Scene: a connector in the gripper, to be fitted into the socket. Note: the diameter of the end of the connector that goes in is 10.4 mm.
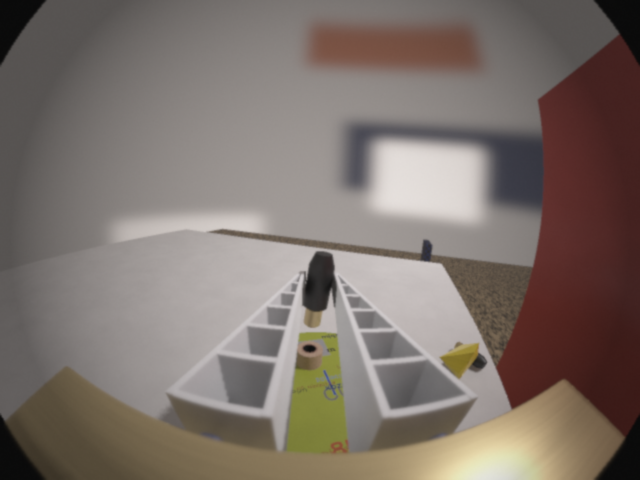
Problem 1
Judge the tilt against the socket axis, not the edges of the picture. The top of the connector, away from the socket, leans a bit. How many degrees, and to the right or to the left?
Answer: 6° to the right
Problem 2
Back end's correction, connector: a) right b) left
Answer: b
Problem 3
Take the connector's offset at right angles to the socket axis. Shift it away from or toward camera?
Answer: Away
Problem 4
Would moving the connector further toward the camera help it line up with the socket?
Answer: No
